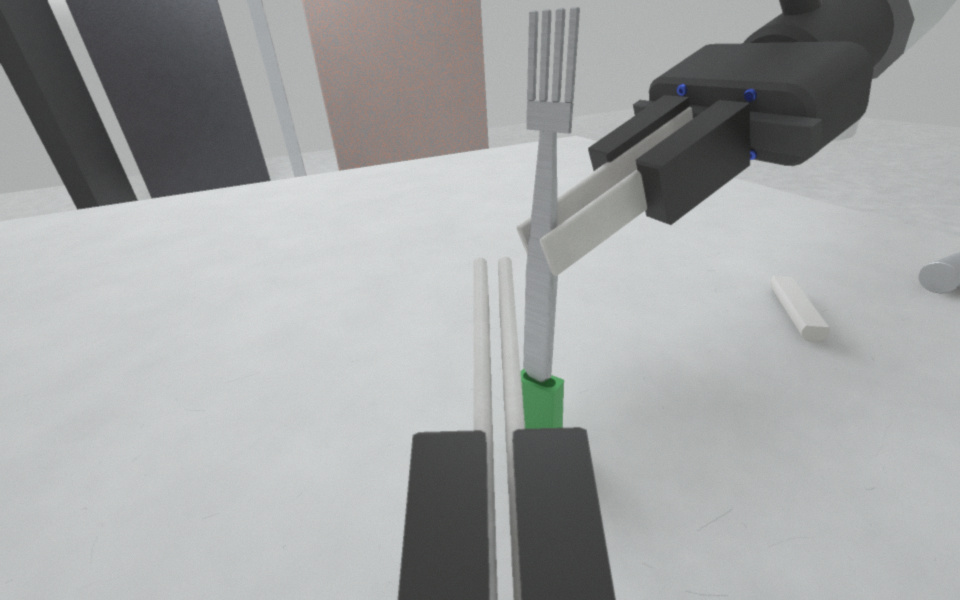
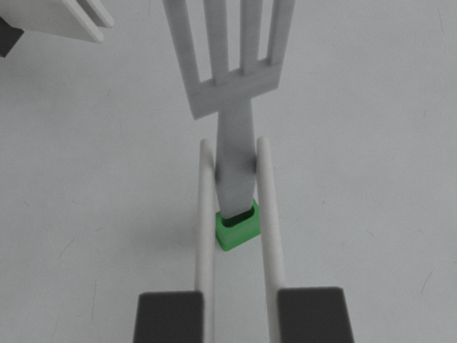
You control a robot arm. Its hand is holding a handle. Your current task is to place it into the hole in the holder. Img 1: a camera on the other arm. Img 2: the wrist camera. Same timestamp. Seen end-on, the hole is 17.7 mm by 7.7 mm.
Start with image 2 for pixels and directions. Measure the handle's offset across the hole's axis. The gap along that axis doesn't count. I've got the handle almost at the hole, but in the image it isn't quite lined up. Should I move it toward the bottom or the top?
bottom
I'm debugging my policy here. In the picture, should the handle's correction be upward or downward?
Downward
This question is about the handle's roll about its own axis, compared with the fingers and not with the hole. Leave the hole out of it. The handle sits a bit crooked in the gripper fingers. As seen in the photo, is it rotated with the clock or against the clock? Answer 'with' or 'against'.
against
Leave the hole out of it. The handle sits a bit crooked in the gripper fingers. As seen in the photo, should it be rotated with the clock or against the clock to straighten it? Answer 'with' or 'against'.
with
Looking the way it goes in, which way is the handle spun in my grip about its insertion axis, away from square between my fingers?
Counterclockwise
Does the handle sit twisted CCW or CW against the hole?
It sits twisted 5° CW.
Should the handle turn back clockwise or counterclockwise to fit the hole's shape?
counterclockwise
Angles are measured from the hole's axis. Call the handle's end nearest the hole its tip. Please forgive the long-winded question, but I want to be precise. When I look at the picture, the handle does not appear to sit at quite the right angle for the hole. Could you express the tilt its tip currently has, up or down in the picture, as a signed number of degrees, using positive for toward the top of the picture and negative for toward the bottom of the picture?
+2°
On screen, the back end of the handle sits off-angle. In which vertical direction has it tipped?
Down
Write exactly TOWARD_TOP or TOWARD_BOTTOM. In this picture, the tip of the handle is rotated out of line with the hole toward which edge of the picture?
TOWARD_TOP
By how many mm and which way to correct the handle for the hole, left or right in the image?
0.7 mm right
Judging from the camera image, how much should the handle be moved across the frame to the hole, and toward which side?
0.7 mm toward the right
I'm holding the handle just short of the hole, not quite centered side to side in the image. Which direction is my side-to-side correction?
Rightward.
